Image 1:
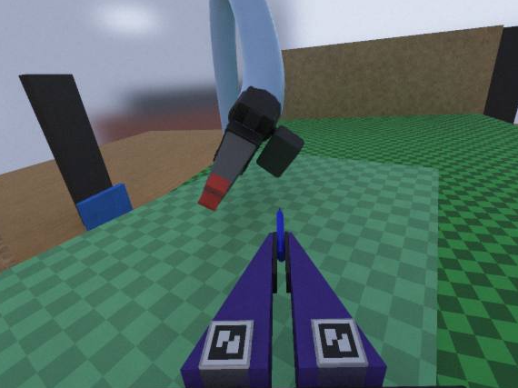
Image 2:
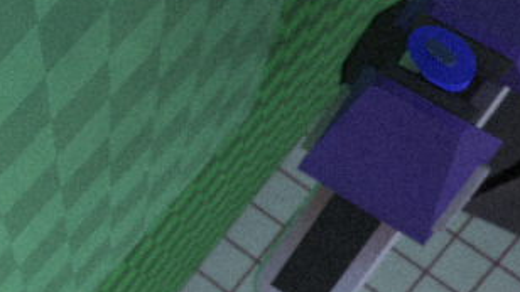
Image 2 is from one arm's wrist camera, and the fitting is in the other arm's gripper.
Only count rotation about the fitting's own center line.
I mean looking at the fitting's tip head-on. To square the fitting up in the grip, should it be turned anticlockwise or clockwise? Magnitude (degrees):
Anticlockwise, 8°
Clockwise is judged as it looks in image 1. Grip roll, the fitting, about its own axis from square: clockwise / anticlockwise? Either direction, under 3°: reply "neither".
Anticlockwise
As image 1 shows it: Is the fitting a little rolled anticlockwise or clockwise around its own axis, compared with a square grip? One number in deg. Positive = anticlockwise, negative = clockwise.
+8
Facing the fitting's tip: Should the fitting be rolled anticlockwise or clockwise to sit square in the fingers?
Anticlockwise
